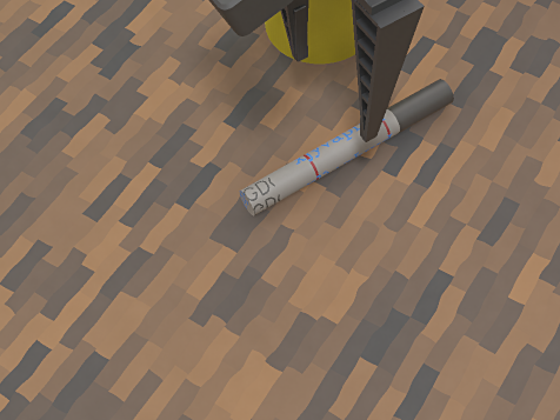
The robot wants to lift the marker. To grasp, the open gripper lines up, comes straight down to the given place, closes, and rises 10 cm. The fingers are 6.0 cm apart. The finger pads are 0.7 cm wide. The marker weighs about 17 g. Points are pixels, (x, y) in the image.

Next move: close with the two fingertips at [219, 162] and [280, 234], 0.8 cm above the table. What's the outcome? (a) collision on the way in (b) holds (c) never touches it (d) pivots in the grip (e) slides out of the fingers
b
